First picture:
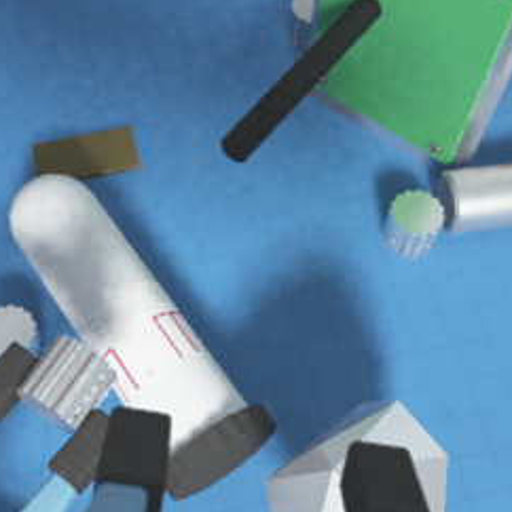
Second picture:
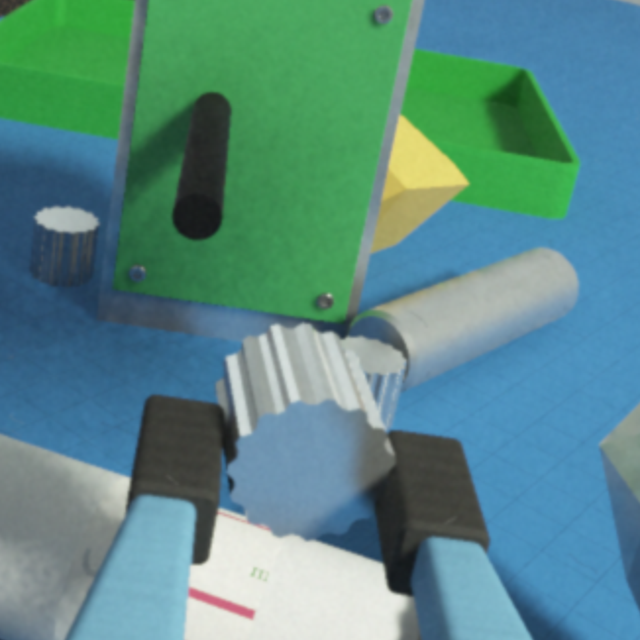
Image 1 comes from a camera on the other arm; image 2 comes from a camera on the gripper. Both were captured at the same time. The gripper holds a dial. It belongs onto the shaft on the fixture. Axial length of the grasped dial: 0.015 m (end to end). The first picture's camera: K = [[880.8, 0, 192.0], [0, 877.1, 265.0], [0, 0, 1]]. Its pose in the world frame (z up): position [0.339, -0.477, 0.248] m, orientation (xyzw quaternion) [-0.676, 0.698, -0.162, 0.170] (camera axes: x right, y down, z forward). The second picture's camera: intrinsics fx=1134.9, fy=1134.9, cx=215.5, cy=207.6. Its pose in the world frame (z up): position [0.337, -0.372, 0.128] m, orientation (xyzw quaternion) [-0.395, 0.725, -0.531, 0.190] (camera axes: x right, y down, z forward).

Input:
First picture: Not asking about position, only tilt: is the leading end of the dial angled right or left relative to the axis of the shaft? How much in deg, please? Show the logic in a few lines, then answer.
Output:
Leading end at x=88, y=357
10 mm back along its center line: x=61, y=394
If it were straight, that would be at x=57, y=391
The difference has a component of 5.0 px right
At about 4.62 px/mm, that's 5.0 / 4.62 = 1.1 mm
Its rear end leans asin(1.1 / 10) = 6° that way, so its leading end points left
So: left, 6°
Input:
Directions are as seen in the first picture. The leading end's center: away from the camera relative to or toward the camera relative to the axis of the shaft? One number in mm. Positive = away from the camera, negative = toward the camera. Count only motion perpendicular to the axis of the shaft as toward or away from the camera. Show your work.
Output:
The first picture: leading end at x=88, y=357, shaft at x=231, y=152
The second picture: leading end at x=289, y=389, shaft at x=196, y=218
Let g be the gap along the axis, d the offset away from the first picture's camera, and s the offset to the right in the first picture
s ≈ 8.4 mm
In the first picture it looks 54.2 mm out along the axis: 0.89 g + 0.46 d - 0.01 s = 54.2
In the second picture it looks 17.0 mm out along the axis: 0.37 g + 0.86 d + 0.34 s = 17.0
Solving: g = 67.5 mm, d = -12.6 mm
So: -12.6
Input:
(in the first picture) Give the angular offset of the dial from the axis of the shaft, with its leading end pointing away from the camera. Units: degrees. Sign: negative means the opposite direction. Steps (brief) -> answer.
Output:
If it were straight, the dial would be seen about 79° from end-on
It's seen about 76° from end-on
Its rear end leans 79 - 76 = 3° toward the camera, so its leading end points away from the camera
So: +3
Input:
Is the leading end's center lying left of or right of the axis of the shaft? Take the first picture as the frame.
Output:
right
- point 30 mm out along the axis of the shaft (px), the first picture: x=157, y=230
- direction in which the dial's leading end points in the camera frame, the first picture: [0.53, -0.75, 0.38]
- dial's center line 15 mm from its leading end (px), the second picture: x=311, y=471
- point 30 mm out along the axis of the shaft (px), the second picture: x=185, y=297
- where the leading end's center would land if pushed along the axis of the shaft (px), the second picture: x=279, y=178
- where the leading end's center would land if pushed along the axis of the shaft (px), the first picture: x=272, y=157
